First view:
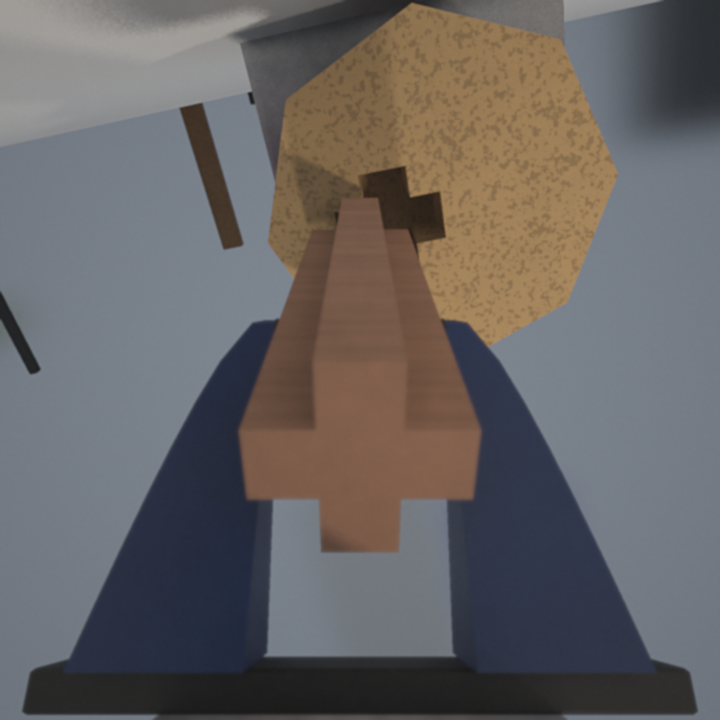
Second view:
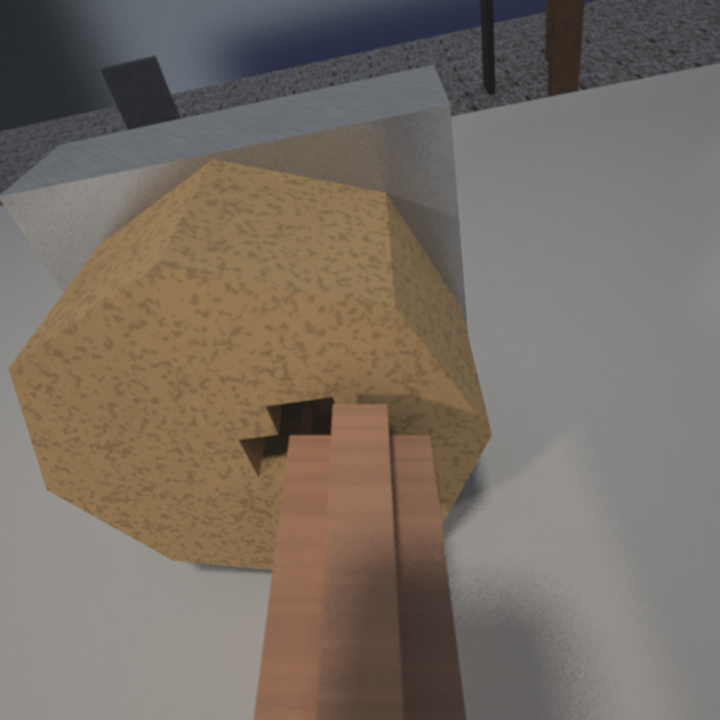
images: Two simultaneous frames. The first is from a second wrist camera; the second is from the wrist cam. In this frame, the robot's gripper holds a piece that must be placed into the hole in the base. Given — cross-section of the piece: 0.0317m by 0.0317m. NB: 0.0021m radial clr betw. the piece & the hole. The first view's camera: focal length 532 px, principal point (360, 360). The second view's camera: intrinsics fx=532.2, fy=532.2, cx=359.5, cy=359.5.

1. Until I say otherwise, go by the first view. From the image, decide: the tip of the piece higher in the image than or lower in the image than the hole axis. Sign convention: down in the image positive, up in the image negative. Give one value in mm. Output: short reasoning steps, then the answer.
Tip at (360, 246), hole at (390, 225)
Gap along the axis ≈ 5.1 mm
Pushed straight in, it lands at (360, 243)
Its miss has a component of 17.9 px down in the image
Scale that way ≈ 2.93 px/mm
Offset = 17.9 / 2.93 = 6.1 mm
Answer: 6.1
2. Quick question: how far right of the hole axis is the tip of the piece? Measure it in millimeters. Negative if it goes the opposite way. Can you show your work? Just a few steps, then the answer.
Tip at (360, 246), hole at (390, 225)
Gap along the axis ≈ 5.1 mm
Pushed straight in, it lands at (360, 243)
Its miss has a component of 30.4 px left
Scale that way ≈ 2.92 px/mm
Offset = 30.4 / 2.92 = 10.4 mm
Answer: -10.4
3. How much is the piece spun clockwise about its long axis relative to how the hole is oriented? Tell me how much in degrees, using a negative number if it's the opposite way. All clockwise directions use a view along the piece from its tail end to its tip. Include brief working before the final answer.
Across its tip, its midline runs from (312, 246) to (407, 246)
Matched to the hole, that would run from (314, 255) to (406, 237)
So it's rolled about 11° clockwise
Answer: 11
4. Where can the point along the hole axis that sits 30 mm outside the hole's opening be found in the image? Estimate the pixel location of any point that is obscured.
(396, 247)
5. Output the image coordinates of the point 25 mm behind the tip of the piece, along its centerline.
(360, 268)
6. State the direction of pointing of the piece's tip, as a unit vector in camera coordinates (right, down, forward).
[0.00, -0.44, 0.90]
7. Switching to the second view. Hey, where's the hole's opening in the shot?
(318, 451)
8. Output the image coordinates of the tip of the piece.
(359, 451)
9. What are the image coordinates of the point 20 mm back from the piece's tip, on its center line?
(359, 528)
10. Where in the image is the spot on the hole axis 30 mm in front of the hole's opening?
(309, 566)
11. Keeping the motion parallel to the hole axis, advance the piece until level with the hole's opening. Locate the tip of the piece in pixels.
(359, 434)
